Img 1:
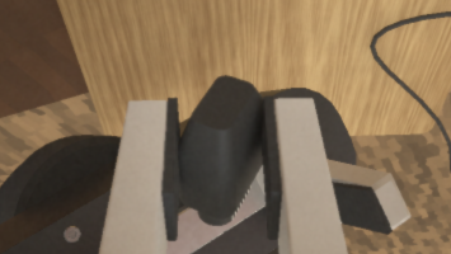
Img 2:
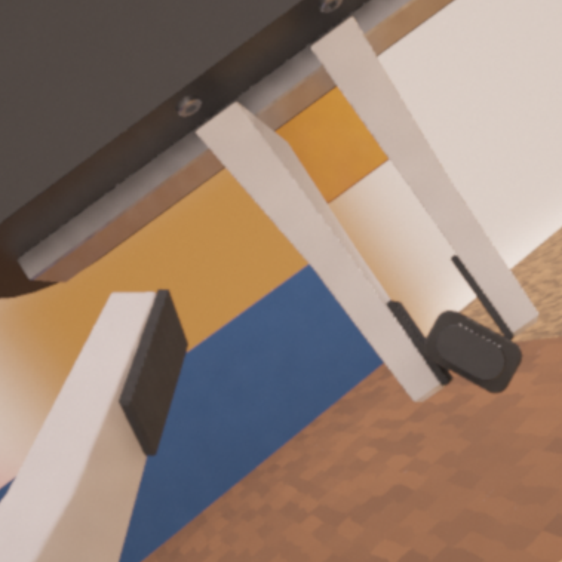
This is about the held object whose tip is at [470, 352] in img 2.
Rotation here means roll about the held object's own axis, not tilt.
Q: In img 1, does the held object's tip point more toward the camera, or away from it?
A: away

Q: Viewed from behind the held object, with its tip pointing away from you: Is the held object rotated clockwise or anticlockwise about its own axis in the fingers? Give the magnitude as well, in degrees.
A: 26.2 deg clockwise
